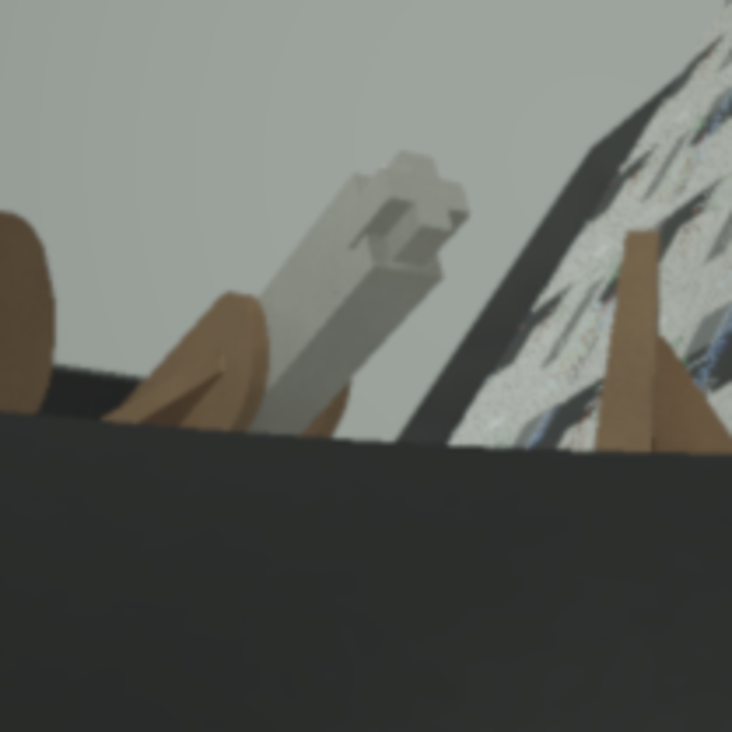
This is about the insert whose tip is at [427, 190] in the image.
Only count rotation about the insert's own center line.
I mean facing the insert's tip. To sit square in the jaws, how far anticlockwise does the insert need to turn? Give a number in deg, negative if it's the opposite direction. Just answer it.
-1

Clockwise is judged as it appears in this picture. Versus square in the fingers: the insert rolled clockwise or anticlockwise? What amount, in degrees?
1° anticlockwise
